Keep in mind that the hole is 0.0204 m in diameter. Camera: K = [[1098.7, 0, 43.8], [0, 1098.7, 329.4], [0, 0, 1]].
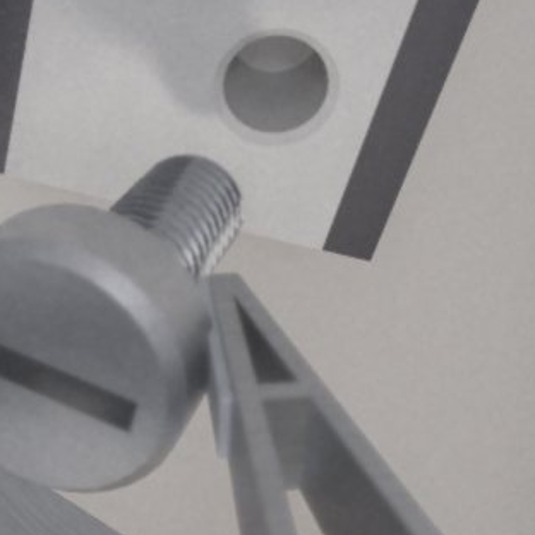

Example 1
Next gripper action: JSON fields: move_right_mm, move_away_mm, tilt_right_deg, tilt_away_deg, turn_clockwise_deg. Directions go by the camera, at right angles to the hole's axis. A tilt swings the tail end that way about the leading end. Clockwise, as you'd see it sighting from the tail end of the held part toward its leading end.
{"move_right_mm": 13.9, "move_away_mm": -8.0, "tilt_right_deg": 14, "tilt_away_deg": 6, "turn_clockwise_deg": 0}
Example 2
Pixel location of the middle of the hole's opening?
[275, 89]
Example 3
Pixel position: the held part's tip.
[191, 204]
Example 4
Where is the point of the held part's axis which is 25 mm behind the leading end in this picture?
[144, 260]
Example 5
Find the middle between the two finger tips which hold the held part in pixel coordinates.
[64, 311]
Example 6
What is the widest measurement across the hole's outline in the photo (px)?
107
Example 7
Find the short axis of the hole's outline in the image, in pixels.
97
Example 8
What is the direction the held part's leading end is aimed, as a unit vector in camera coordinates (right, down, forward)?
[0.41, -0.45, 0.80]
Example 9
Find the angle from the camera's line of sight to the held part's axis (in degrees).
27.4
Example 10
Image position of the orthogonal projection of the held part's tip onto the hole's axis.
[275, 166]
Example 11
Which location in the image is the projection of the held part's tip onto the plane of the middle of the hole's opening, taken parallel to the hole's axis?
[201, 125]
